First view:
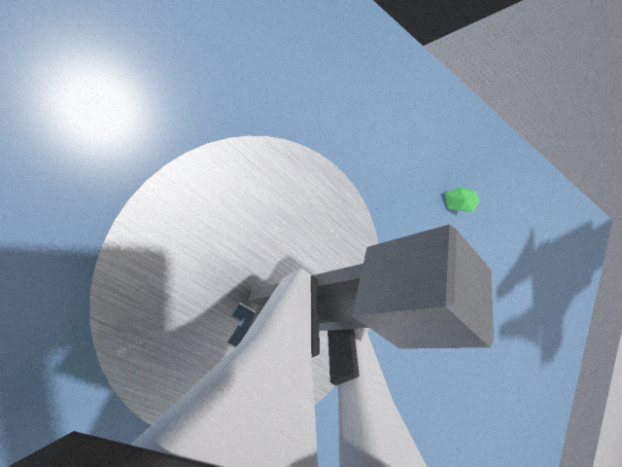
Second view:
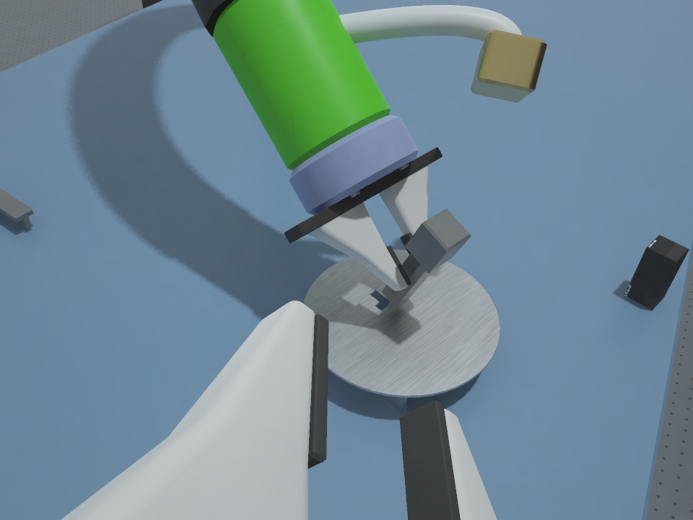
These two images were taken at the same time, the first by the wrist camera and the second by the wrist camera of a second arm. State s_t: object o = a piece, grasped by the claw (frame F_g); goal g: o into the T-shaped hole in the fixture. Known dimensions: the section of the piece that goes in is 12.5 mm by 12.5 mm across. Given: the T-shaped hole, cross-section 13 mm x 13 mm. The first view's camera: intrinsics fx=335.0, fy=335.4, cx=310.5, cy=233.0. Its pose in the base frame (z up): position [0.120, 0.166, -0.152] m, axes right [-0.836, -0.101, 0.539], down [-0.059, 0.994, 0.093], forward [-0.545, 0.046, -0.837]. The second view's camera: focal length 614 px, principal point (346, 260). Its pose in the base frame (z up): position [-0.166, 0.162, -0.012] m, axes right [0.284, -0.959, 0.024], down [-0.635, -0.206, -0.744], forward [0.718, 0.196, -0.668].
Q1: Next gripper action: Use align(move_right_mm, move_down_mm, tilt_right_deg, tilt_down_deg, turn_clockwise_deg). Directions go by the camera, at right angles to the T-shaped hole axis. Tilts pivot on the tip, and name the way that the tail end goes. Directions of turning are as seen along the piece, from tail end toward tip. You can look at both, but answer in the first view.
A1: align(-3.9, 5.7, -13, 19, 0)
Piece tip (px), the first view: (259, 314)
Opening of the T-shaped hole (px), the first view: (244, 329)
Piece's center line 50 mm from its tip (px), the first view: (380, 297)
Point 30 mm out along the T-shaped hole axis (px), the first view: (285, 366)
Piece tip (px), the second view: (390, 299)
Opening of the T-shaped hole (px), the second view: (381, 298)
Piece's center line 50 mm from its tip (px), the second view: (428, 252)
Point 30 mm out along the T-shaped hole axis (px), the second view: (384, 258)
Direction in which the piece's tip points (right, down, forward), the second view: [-0.30, 0.50, 0.81]
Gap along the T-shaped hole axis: 4.2 mm
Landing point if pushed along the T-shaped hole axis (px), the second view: (390, 304)
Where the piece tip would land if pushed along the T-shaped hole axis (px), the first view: (254, 311)
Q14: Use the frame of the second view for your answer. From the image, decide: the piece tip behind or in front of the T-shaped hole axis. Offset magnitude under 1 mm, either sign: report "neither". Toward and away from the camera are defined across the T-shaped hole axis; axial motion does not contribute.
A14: In front
